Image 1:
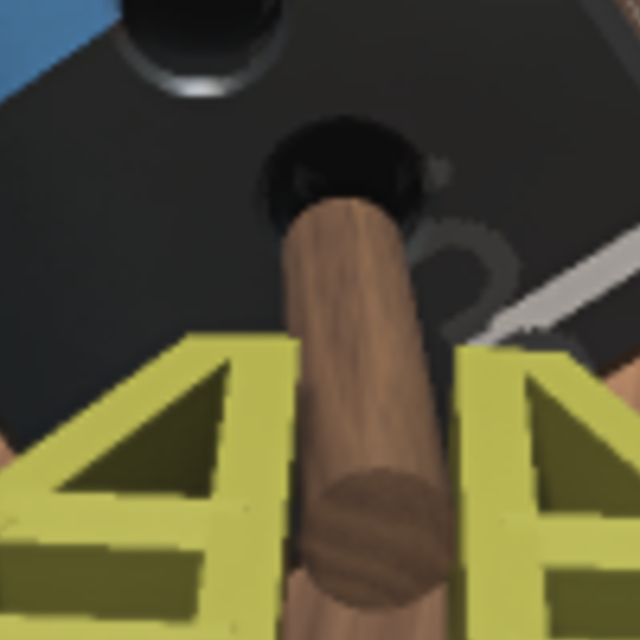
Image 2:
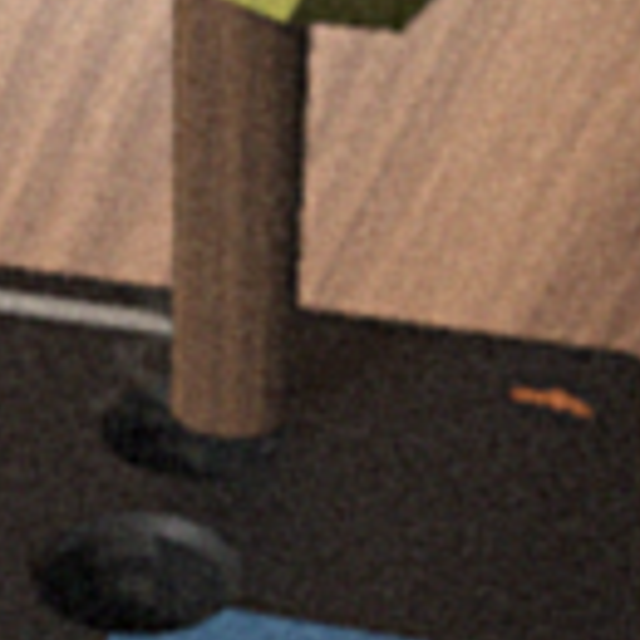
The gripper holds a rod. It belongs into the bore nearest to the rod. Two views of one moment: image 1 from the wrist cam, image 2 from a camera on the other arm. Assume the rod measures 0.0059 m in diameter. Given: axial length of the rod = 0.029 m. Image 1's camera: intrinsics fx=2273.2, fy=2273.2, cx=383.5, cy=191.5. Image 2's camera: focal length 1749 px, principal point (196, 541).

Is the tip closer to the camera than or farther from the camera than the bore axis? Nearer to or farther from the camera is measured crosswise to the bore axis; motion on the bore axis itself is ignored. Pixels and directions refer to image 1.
Farther
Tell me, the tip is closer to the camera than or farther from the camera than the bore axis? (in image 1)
Farther
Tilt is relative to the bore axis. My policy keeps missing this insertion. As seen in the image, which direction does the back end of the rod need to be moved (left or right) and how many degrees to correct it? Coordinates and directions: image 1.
Left, 4 degrees
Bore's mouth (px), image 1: (345, 203)
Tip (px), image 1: (343, 255)
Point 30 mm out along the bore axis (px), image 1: (331, 488)
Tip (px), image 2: (232, 406)
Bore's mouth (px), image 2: (192, 429)
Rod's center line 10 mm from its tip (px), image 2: (237, 208)
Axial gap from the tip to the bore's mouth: 0 mm
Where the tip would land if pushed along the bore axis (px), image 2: (232, 412)
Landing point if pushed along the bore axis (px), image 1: (343, 252)
